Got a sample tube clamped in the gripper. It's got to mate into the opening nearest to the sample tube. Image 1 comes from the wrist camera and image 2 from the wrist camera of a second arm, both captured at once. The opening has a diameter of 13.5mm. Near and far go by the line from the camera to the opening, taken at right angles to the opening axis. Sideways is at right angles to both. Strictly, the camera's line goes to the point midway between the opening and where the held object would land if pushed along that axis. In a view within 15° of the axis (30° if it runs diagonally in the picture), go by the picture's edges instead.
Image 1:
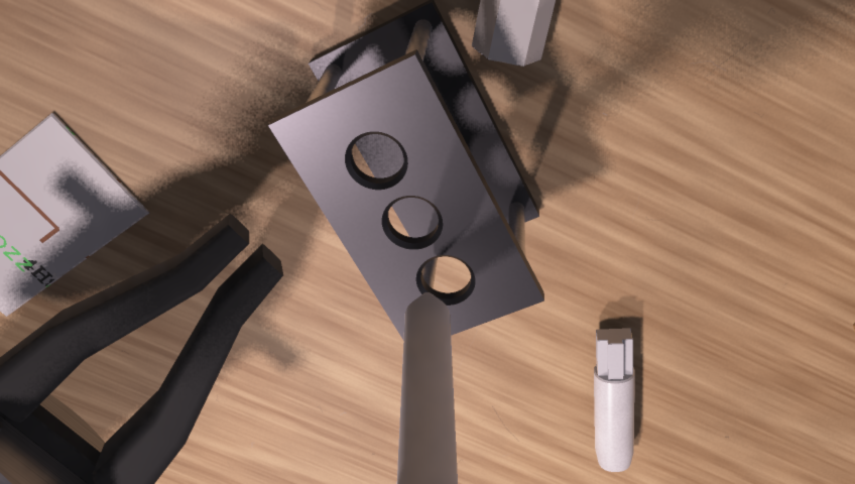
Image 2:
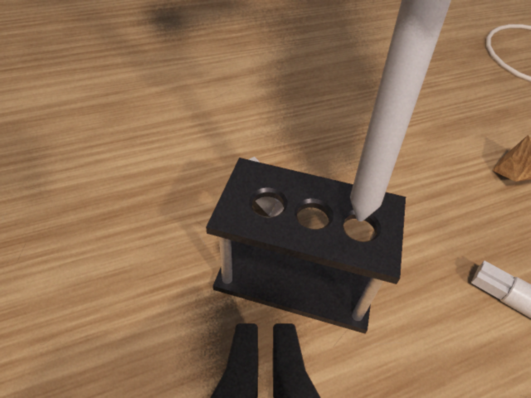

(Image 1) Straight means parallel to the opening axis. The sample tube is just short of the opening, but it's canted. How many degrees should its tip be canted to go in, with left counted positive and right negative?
-4°

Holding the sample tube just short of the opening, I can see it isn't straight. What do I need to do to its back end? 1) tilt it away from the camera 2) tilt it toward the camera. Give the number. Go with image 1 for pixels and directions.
1

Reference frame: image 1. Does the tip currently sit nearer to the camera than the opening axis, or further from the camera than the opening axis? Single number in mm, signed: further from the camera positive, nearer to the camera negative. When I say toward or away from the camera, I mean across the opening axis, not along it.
0.5

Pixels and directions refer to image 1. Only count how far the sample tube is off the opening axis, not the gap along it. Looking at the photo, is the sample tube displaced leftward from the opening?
Yes
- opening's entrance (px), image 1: (445, 280)
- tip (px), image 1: (427, 296)
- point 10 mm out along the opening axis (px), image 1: (443, 301)
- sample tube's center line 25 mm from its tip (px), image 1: (427, 348)
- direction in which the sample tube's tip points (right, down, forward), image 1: [0.00, -0.42, 0.91]
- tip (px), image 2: (359, 218)
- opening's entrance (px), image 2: (361, 225)
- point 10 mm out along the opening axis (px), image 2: (367, 209)
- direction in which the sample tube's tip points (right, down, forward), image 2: [-0.04, 0.73, 0.68]
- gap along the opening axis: 8.3 mm
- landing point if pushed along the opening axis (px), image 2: (355, 231)
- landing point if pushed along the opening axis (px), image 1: (430, 280)

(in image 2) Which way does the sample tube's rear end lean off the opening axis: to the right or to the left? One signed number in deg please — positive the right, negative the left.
-3
